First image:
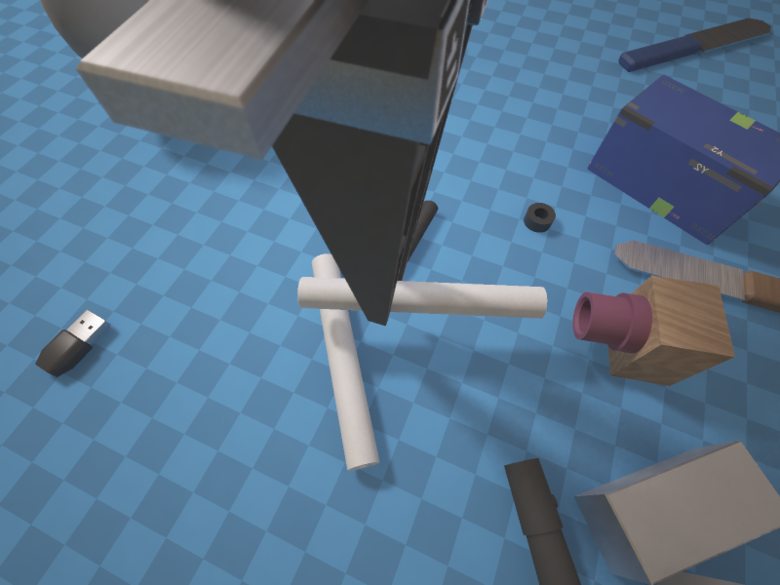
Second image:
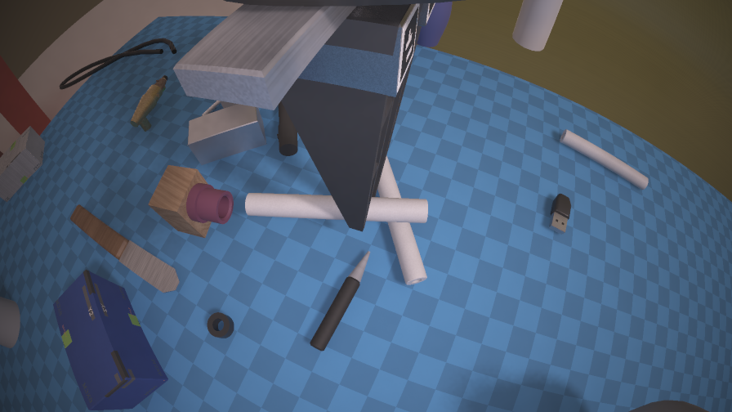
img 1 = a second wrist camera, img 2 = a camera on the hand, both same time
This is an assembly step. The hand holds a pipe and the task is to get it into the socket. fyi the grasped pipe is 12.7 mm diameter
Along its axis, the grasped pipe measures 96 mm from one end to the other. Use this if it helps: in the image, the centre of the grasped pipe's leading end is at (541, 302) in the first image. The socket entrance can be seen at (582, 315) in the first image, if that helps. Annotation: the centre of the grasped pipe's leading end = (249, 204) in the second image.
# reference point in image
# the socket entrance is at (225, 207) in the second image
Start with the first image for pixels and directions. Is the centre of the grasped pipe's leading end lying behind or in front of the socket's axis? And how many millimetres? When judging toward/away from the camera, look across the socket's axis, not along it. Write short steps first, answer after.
The first image: leading end at (541, 302), socket at (582, 315)
The second image: leading end at (249, 204), socket at (225, 207)
Let g be the gap along the axis, d the offset away from the first image's camera, and s the offset downward in the first image
s ≈ -2.5 mm
In the first image it looks 15.4 mm out along the axis: 0.94 g + 0.35 d = 15.4
In the second image it looks -4.5 mm across the axis (down is positive): 0.79 d - 0.61 s = -4.5
Solving: g = 19.2 mm, d = -7.6 mm
Final answer: In front, 7.6 mm
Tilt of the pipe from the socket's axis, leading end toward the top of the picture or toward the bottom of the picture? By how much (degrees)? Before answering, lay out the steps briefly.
Leading end at (541, 302)
50 mm back along its center line: (416, 297)
If it were straight, that would be at (417, 282)
The difference has a component of 14.6 px toward the bottom of the picture
At about 2.47 px/mm, that's 14.6 / 2.47 = 5.9 mm
Its tail end leans asin(5.9 / 50) = 7° that way, so its leading end points toward the top of the picture
Final answer: Up, 7 deg
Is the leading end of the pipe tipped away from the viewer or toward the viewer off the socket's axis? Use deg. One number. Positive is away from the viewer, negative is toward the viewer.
4
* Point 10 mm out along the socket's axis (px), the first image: (557, 311)
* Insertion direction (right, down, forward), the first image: [0.98, 0.16, -0.09]
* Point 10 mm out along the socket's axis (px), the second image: (239, 210)
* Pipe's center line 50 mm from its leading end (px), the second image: (338, 207)
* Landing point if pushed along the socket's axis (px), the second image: (221, 198)
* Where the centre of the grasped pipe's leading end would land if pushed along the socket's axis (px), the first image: (590, 310)
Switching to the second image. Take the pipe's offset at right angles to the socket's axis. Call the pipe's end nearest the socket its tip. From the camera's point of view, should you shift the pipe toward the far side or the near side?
The far side
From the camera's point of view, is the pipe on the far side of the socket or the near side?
The near side
